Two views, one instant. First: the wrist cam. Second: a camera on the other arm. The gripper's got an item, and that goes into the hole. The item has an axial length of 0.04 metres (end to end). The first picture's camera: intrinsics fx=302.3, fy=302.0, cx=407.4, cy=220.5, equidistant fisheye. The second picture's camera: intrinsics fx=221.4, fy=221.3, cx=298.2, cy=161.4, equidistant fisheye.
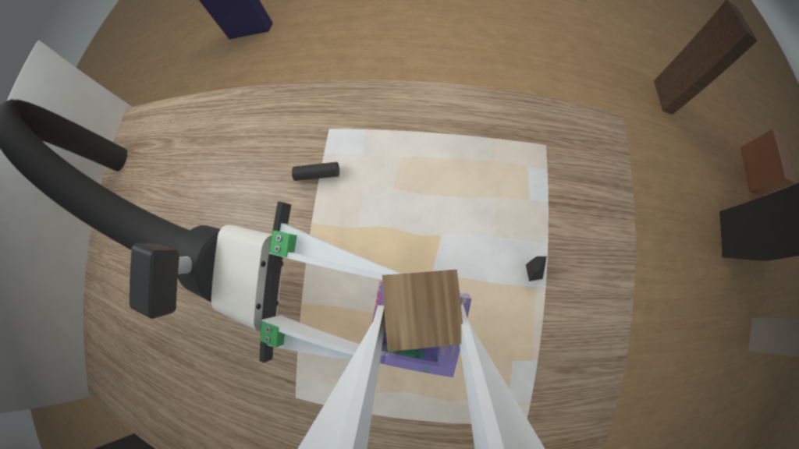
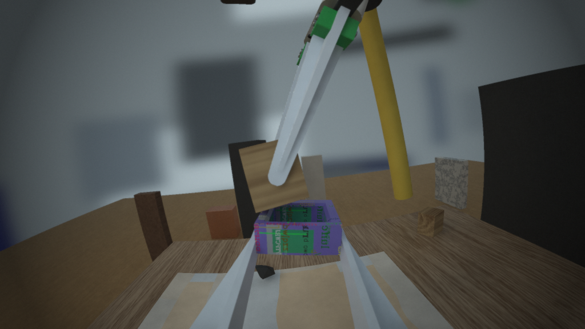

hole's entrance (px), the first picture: (413, 330)
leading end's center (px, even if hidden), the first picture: (416, 312)
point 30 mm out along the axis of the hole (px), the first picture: (409, 346)
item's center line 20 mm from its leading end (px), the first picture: (419, 311)
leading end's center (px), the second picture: (279, 201)
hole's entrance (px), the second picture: (298, 211)
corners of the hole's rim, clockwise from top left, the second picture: (275, 203), (323, 203), (328, 221), (267, 220)
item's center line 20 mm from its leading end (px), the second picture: (271, 173)
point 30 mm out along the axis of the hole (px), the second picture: (298, 168)
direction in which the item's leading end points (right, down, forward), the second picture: [0.26, 0.97, 0.00]
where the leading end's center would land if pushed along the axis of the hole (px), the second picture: (279, 211)
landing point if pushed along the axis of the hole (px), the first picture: (416, 309)
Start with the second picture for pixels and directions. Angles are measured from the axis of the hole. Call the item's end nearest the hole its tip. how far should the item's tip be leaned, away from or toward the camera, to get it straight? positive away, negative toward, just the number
+7°
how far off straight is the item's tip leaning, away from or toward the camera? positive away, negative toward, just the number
-7°
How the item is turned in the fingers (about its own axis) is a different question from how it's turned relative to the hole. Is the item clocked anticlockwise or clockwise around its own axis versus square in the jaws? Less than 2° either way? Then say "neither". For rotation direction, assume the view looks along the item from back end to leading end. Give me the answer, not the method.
anticlockwise
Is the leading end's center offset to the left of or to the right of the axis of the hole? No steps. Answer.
left
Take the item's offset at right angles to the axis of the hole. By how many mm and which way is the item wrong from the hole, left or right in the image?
13 mm left
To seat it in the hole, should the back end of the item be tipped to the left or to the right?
right
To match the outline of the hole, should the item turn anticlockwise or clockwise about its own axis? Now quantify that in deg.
16° clockwise
